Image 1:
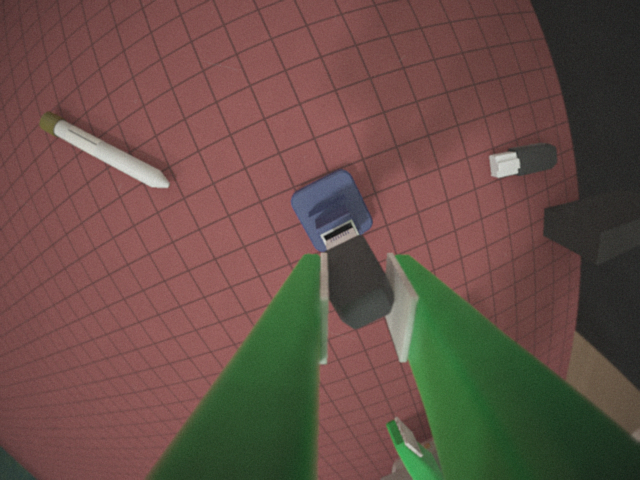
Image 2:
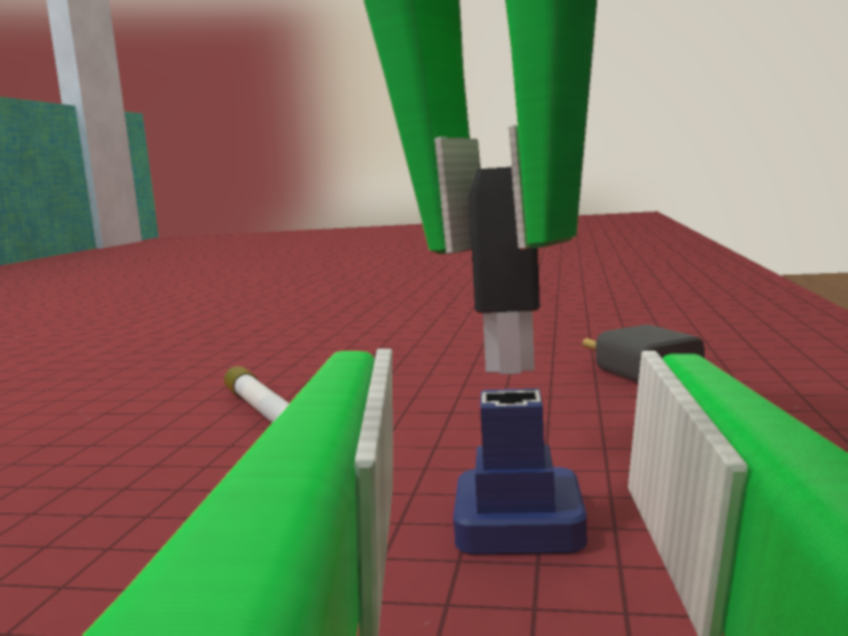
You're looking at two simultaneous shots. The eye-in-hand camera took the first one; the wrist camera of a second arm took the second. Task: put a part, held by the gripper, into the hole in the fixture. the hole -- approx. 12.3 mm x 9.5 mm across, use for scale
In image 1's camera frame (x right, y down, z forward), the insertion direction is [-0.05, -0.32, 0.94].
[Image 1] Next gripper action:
It's lined up and straight, so push it straight in.
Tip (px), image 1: [342, 241]
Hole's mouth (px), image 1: [340, 236]
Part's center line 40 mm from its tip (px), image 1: [360, 292]
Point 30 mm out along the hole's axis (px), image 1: [351, 267]
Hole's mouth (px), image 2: [510, 396]
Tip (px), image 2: [510, 368]
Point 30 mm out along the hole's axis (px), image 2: [505, 275]
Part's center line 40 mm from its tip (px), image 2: [502, 203]
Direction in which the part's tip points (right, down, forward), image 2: [0.07, 0.98, 0.19]
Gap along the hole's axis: 7.1 mm
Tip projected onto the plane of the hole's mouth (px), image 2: [511, 396]
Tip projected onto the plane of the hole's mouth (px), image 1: [340, 236]
